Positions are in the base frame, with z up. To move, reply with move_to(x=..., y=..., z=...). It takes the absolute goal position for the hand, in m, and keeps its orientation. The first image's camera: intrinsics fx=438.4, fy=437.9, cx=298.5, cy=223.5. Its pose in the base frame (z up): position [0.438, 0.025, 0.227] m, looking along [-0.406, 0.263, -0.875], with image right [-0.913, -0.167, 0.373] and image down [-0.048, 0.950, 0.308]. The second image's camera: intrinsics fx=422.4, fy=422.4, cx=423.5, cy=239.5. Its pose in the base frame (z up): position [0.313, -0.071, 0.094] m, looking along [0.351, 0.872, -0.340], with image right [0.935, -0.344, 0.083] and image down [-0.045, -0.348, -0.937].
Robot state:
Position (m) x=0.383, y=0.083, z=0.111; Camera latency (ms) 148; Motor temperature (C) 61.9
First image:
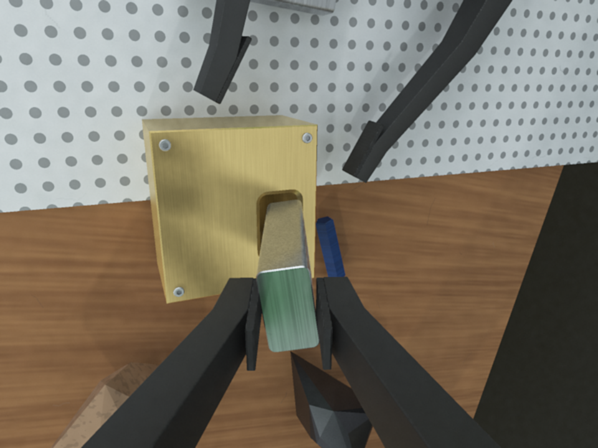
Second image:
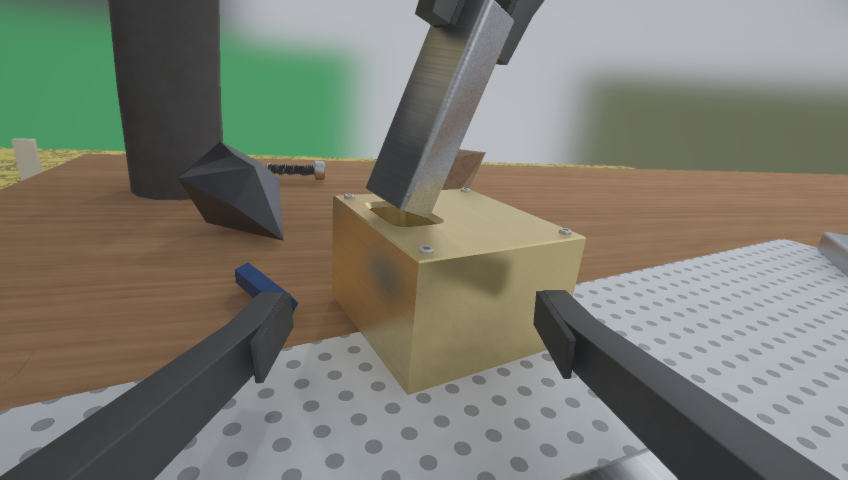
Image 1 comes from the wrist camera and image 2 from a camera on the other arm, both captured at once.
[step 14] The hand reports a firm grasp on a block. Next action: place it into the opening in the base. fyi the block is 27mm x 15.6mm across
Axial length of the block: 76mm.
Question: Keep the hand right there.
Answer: move_to(x=0.383, y=0.083, z=0.111)
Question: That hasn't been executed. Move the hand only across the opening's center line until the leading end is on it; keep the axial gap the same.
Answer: move_to(x=0.386, y=0.083, z=0.111)
